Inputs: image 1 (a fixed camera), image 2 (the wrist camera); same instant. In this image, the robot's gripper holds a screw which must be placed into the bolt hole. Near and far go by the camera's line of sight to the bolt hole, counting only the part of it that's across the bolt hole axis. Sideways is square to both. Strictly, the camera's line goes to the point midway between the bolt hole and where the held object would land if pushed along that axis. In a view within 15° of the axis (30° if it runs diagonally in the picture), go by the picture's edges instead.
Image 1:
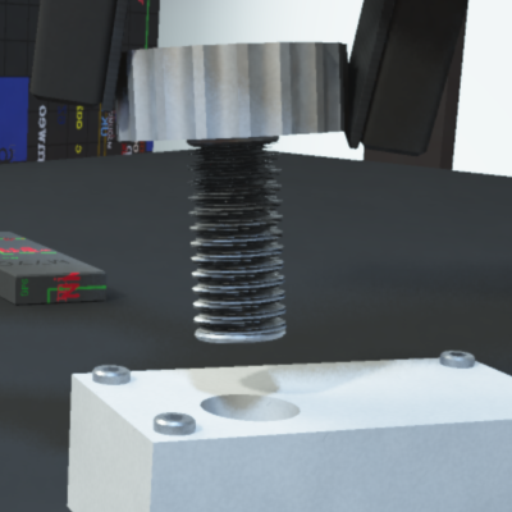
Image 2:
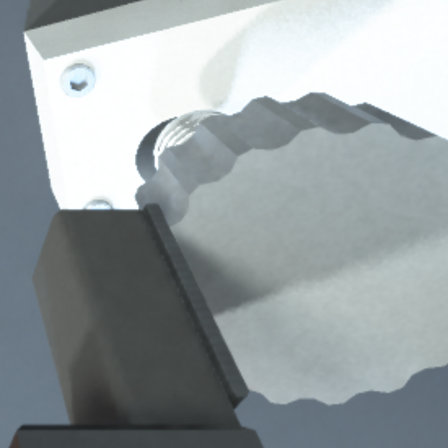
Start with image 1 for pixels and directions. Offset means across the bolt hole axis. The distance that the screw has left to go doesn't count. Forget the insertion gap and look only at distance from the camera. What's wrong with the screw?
Too far from the camera.
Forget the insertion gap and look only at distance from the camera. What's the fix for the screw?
Move it toward the camera.
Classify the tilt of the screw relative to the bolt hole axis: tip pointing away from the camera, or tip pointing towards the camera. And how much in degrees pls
3° towards
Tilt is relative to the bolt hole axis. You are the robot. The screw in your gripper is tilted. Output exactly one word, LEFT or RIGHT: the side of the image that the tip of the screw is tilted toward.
RIGHT
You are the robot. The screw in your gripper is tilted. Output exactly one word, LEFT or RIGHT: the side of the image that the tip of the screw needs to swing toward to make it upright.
LEFT
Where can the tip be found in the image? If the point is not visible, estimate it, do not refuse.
(240,336)
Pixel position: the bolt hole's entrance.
(250,407)
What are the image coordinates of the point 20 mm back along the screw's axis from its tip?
(235,217)
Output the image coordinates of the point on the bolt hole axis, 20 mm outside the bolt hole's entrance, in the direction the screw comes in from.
(257,289)
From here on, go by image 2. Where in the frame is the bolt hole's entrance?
(178,154)
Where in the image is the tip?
(198,148)
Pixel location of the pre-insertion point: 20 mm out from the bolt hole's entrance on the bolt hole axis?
(220,199)
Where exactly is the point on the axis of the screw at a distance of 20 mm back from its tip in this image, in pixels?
(238,189)
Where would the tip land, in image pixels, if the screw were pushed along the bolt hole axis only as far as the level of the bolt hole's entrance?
(176,127)
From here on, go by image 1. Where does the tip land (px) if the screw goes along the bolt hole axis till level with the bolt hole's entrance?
(236,398)
